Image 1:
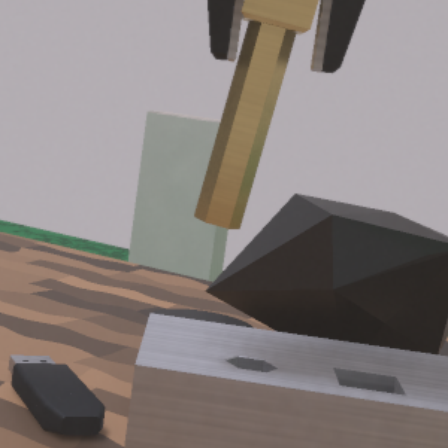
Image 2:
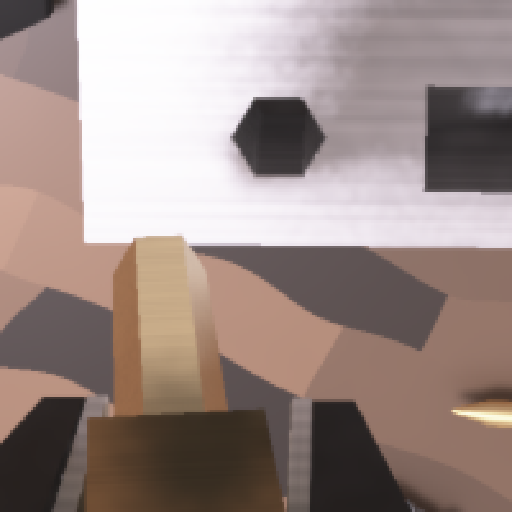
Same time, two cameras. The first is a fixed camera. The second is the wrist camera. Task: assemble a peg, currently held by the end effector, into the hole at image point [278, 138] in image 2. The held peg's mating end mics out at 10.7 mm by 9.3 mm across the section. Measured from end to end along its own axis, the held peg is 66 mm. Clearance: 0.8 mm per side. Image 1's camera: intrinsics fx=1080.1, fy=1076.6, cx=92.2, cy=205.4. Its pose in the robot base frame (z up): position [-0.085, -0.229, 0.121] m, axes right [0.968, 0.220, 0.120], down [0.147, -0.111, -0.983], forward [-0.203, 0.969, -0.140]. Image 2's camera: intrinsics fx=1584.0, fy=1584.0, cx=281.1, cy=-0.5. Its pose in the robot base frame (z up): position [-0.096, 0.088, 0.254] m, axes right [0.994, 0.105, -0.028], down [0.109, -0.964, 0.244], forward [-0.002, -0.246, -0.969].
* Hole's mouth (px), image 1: (251, 363)
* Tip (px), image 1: (216, 222)
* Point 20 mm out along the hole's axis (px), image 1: (264, 280)
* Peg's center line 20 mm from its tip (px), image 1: (241, 137)
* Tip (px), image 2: (159, 273)
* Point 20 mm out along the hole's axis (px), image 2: (273, 192)
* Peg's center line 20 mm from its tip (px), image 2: (166, 353)
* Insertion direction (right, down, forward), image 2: [0.03, -0.24, 0.97]
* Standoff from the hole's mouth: 33 mm
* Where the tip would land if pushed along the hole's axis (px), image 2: (184, 173)
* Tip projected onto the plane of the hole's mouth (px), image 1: (197, 361)

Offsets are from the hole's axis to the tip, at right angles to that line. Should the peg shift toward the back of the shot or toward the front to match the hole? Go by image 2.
Toward the front

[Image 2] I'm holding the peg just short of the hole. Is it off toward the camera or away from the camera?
It's off away from the camera.

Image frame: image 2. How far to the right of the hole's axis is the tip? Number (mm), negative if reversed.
-12

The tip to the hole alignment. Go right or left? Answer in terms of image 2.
Right

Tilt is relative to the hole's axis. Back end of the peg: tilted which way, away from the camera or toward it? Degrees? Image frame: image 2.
Toward the camera, 2°

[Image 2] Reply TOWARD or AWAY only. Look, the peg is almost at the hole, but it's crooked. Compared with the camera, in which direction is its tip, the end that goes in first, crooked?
AWAY

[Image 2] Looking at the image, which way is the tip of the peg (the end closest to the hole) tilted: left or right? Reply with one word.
left

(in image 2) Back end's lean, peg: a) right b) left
a
